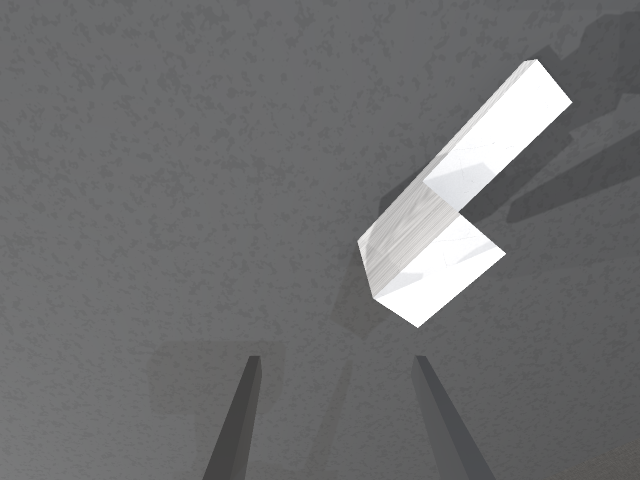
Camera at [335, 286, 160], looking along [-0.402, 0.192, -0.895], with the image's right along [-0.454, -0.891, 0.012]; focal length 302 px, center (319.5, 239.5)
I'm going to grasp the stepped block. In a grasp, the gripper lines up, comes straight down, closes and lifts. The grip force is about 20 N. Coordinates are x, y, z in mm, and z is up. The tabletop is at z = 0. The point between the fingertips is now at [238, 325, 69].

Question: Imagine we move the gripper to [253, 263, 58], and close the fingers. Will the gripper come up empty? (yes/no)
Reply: yes

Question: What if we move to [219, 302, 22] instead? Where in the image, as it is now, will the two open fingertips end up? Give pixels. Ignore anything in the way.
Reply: [327, 305] and [438, 305]

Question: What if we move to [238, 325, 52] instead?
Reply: [267, 335] and [402, 335]

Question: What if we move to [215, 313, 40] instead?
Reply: [313, 339] and [433, 339]

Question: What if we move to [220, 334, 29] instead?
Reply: [277, 332] and [389, 332]
